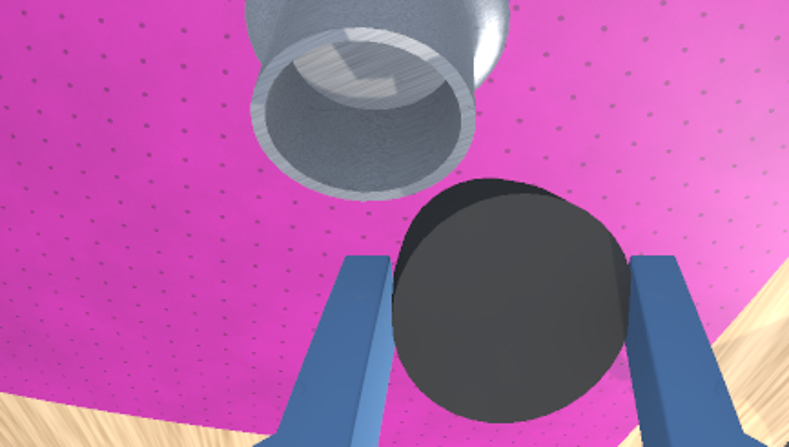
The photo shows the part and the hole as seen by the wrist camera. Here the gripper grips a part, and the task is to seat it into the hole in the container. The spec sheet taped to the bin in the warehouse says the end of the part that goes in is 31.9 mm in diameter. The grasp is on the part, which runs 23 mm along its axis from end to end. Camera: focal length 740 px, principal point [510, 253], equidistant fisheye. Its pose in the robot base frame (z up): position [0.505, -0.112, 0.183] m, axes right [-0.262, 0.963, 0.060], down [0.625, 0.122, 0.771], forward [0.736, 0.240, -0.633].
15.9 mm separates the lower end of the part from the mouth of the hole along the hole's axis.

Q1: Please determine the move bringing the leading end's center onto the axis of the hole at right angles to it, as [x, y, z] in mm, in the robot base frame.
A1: [-11.7, -22.7, 0.0]
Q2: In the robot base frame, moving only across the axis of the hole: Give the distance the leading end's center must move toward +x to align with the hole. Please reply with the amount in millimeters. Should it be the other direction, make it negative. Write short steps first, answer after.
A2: Move to the right ≈ -20.6 mm, along [-0.16, 0.99, 0.00]
Move further from the camera ≈ -15.2 mm, along [0.99, 0.16, 0.00]
x: -20.6 × -0.16 + -15.2 × 0.99 = -11.8 mm
So: -11.8
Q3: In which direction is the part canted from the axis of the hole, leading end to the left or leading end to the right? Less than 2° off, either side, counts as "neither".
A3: left
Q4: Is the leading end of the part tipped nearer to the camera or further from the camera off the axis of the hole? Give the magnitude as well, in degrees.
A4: further, 32°
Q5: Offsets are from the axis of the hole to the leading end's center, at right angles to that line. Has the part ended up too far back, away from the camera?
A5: Yes
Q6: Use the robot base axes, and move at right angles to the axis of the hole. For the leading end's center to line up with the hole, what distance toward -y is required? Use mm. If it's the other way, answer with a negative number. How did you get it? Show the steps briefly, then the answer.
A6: Move to the right ≈ -20.6 mm, along [-0.16, 0.99, 0.00]
Move further from the camera ≈ -15.2 mm, along [0.99, 0.16, 0.00]
y: -20.6 × 0.99 + -15.2 × 0.16 = -22.8 mm
So: +22.8
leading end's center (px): [484, 261]
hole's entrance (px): [362, 122]
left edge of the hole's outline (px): [265, 122]
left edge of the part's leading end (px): [400, 262]
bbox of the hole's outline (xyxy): [264, 41, 461, 191]
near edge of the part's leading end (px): [482, 178]
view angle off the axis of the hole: 41°
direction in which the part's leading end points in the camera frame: [-0.22, -0.31, 0.92]
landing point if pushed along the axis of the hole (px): [481, 191]
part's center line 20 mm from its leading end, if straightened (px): [490, 367]
